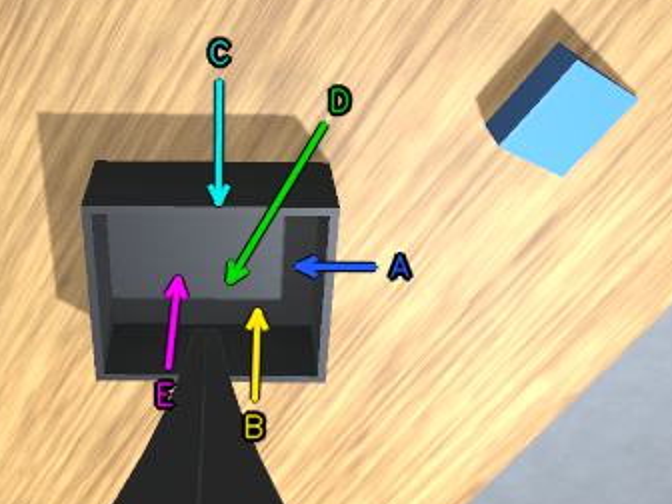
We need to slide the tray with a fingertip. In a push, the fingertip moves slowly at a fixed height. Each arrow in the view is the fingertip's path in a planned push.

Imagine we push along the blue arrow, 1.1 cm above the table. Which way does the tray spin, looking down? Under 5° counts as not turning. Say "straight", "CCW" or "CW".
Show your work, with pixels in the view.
The push goes from [373, 267] to [298, 266].
In the view, it goes mostly left.
The center of mass is at [211, 266].
The push's line passes through the center of mass.
Pushing left, through the center of mass, slides it with almost no turn.
Answer: straight
